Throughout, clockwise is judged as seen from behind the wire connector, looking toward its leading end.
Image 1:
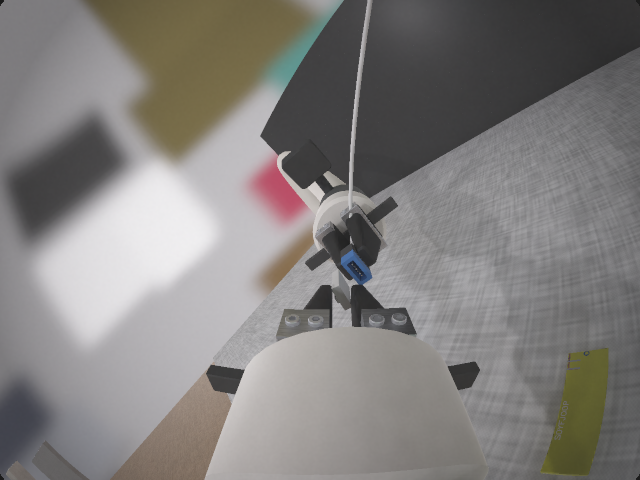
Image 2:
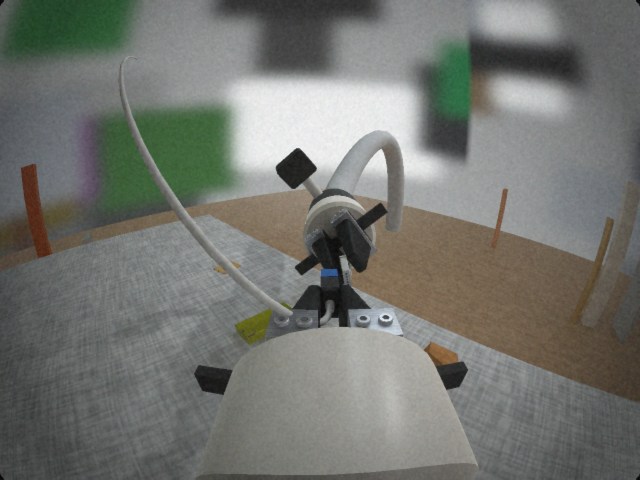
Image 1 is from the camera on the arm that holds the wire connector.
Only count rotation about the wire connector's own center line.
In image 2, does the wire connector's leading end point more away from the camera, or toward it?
toward
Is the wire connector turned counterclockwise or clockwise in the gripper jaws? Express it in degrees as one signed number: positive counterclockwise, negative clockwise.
28.5
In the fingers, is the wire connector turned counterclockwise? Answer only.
yes
